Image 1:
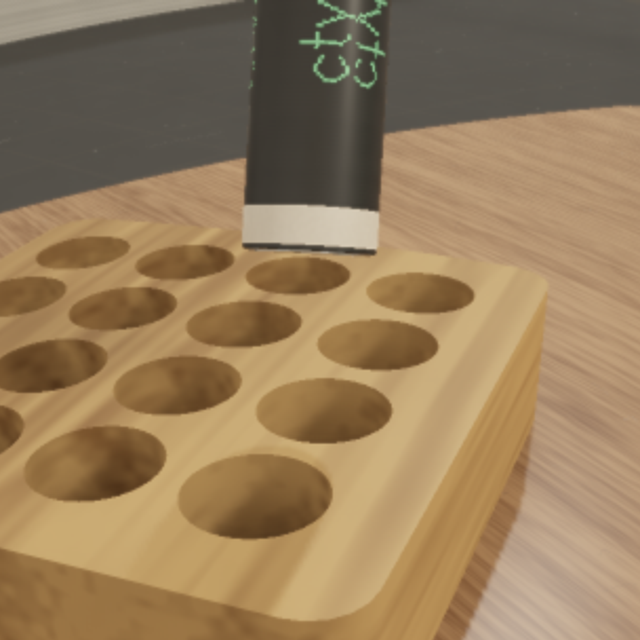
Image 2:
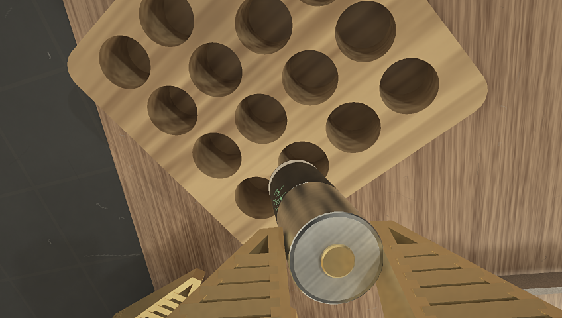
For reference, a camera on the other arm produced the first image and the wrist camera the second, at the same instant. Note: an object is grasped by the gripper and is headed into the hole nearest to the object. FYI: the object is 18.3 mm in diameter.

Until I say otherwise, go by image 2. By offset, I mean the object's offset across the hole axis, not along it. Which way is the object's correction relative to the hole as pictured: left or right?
Right
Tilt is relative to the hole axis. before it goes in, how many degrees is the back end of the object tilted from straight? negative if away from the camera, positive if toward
+19°
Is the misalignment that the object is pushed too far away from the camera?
No
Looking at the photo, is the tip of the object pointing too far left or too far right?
It's pointing too far left.
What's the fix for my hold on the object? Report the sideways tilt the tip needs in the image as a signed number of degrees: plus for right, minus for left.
9°
